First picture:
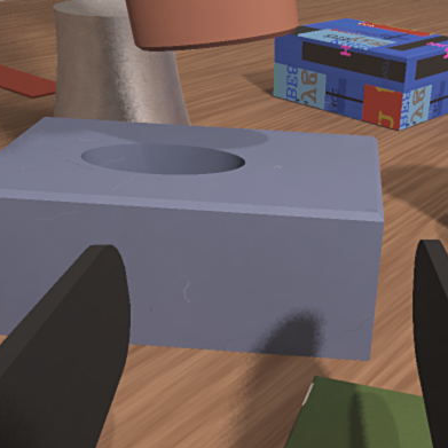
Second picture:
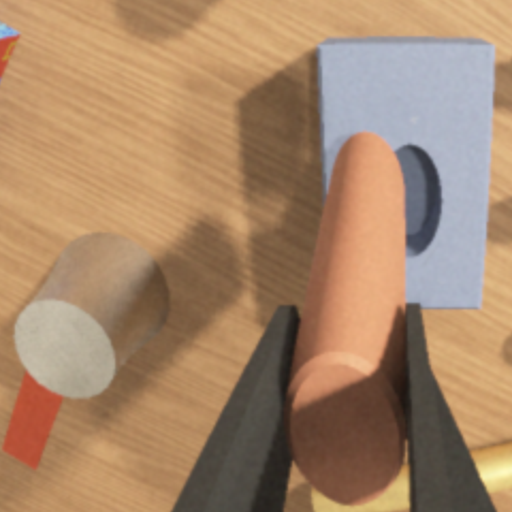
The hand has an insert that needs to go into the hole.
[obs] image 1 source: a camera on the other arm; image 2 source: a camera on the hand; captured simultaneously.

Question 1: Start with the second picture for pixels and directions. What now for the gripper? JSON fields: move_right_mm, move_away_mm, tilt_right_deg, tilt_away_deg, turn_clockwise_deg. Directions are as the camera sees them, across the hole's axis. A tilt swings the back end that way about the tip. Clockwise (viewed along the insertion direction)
{"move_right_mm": 12.1, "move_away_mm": 10.2, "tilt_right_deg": 0, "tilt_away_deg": -9, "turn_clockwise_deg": 1}
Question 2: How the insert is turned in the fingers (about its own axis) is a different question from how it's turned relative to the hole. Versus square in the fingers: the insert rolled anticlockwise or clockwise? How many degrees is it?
0°
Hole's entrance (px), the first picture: [163, 158]
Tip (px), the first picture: [217, 40]
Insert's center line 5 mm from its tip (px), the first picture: [213, 16]
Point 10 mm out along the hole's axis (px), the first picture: [161, 114]
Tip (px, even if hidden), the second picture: [367, 193]
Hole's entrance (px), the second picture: [410, 202]
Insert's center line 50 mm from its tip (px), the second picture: [357, 306]
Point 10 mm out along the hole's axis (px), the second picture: [410, 213]
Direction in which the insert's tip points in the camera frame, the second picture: [0.02, -0.65, 0.76]
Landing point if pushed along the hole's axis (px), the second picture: [370, 169]
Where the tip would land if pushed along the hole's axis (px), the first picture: [218, 144]
